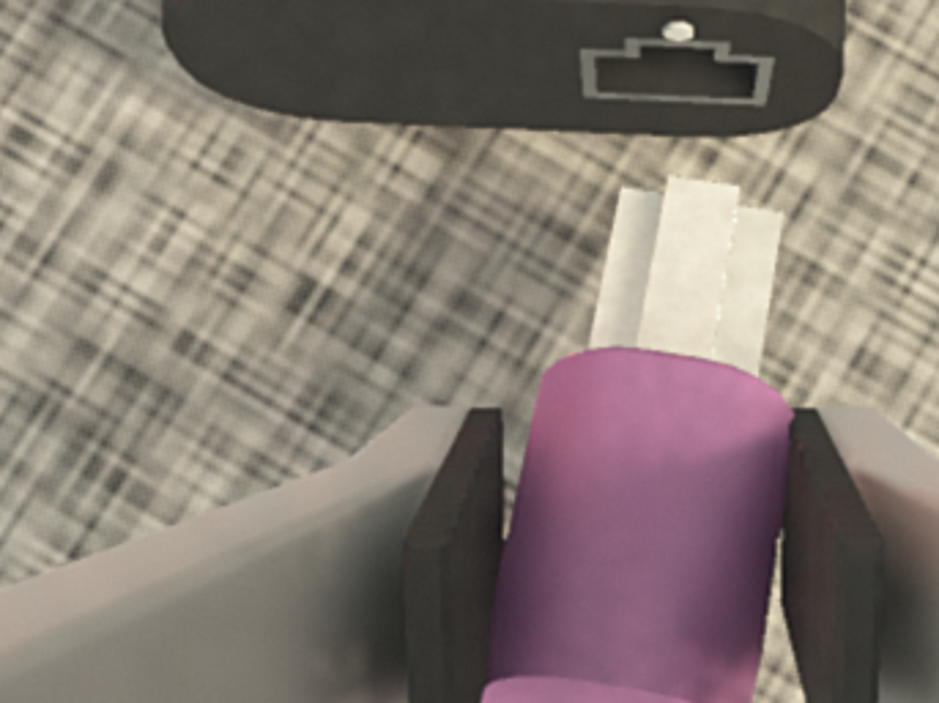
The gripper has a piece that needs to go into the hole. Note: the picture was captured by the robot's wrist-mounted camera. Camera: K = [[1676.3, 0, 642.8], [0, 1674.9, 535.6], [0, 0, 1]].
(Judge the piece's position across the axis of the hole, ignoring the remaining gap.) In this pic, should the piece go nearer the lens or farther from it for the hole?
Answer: Farther
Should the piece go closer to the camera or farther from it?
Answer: Farther
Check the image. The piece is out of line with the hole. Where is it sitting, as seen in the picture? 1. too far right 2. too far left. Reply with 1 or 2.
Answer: 1
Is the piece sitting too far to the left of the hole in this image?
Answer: No
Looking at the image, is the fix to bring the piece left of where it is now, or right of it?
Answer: The fix is to bring it left.
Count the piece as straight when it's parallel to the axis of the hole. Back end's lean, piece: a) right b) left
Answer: b
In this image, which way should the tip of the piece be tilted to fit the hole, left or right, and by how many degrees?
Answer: Left, 6.6 degrees
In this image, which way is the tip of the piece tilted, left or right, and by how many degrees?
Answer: Right, 6.6 degrees
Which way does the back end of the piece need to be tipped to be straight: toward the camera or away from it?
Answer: The back end needs to be tipped away from the camera.
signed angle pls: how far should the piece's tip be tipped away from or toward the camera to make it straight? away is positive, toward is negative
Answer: -17.3°
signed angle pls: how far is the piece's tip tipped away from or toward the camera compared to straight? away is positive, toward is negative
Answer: +17.3°
